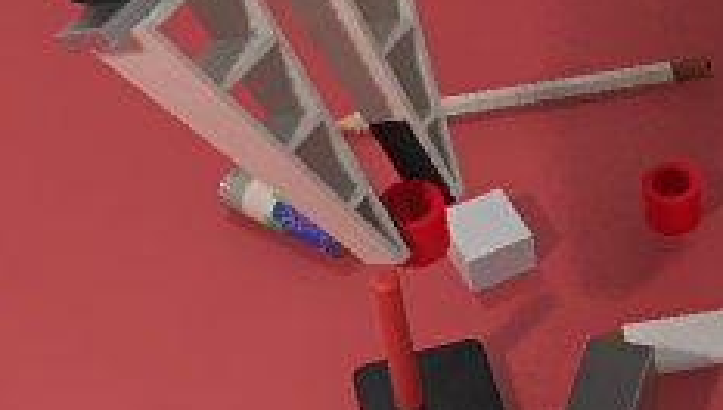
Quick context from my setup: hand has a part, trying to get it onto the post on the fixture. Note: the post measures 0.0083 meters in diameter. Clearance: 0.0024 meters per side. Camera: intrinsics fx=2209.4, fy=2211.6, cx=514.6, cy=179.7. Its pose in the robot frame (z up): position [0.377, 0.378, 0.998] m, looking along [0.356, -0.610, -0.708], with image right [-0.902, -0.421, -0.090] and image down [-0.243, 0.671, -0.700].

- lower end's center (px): [416, 244]
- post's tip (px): [385, 277]
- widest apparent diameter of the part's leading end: 69 px
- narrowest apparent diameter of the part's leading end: 50 px
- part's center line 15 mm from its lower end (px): [409, 207]
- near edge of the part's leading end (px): [421, 268]
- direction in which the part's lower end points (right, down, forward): [0.09, 0.70, 0.71]
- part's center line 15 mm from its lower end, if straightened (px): [409, 207]
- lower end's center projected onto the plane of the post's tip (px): [422, 279]
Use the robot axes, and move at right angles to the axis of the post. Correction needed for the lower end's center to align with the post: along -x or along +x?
+x
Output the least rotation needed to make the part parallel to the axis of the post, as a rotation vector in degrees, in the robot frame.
[0, 0, 0]
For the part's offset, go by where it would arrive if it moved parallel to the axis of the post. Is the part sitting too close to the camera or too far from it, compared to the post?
Too close
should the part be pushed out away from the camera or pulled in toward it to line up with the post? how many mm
pushed out away from the camera, 4 mm
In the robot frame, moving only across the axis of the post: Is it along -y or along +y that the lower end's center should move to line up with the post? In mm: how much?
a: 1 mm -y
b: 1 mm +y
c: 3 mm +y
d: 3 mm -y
c
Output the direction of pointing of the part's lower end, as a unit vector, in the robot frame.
[0.00, 0.00, -1.00]
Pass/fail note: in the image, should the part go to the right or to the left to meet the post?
To the left
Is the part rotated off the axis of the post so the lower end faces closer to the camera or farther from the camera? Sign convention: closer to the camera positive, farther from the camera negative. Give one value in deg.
0
